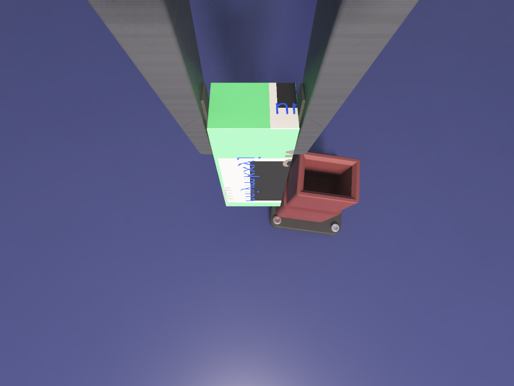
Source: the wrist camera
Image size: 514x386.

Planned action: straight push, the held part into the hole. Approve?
No. Tilt the held part's tail end 4° right and 10° toward the bottom of the picture, pivoting on its tip. Turn it 7° clockwise, as seen from its tail end. Shift the held part 46 mm right and 11 mm toward the top of the picture. Then push it straight in.
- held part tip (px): x=253, y=189
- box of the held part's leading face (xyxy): [226, 174, 280, 206]
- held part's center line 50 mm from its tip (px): x=253, y=133
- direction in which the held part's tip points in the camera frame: [0.00, 0.41, 0.91]
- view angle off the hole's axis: 26°
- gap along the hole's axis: 9 mm
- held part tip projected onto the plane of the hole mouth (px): x=252, y=193
